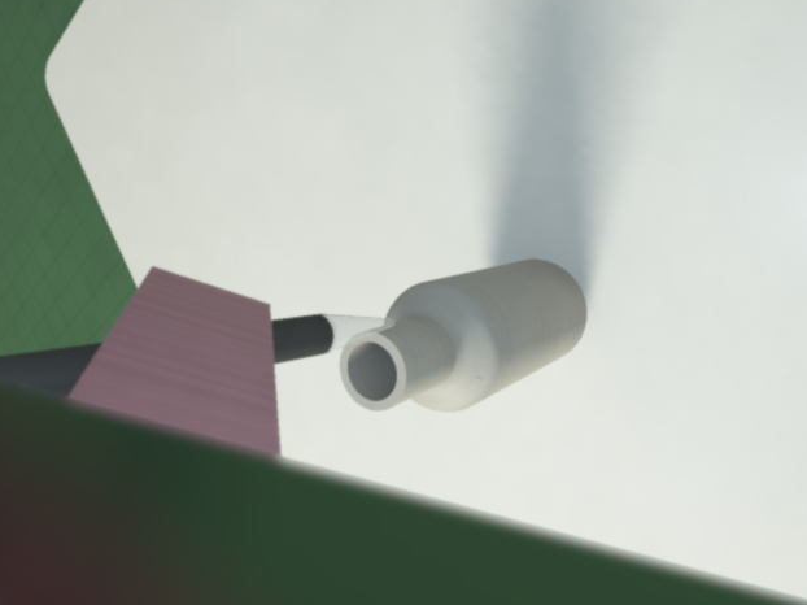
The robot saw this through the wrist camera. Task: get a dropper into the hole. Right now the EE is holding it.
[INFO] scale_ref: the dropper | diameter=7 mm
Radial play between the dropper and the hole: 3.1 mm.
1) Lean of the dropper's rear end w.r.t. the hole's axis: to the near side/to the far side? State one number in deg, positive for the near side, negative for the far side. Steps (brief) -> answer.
If it were straight, the dropper would be seen about 35° from end-on
It's seen about 36° from end-on
Its rear end leans 36 - 35 = 1° to the far side, so its tip points to the near side
Final answer: -1
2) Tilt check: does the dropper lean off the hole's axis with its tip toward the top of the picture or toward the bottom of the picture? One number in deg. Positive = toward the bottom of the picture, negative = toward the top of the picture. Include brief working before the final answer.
Tip at [392, 322]
50 mm back along its center line: [182, 357]
If it were straight, that would be at [194, 378]
The difference has a component of 24.1 px toward the top of the picture
At about 7.18 px/mm, that's 24.1 / 7.18 = 3.4 mm
Its rear end leans asin(3.4 / 50) = 4° that way, so its tip points toward the bottom of the picture
Final answer: 4
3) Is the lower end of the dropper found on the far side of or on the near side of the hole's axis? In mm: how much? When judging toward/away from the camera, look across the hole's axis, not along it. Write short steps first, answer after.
Tip at [392, 322], hole at [371, 371]
Gap along the axis ≈ 9.4 mm
Pushed straight in, it lands at [417, 314]
Its miss has a component of 61.3 px to the near side
Scale that way ≈ 3.87 px/mm
Offset = 61.3 / 3.87 = 15.8 mm
Final answer: 15.8 mm to the near side
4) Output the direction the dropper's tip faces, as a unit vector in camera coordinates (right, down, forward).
[0.64, -0.09, 0.77]
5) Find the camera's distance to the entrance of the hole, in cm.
15.4 cm
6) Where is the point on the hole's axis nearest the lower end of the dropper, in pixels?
[345, 381]
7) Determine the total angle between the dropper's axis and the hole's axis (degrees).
4
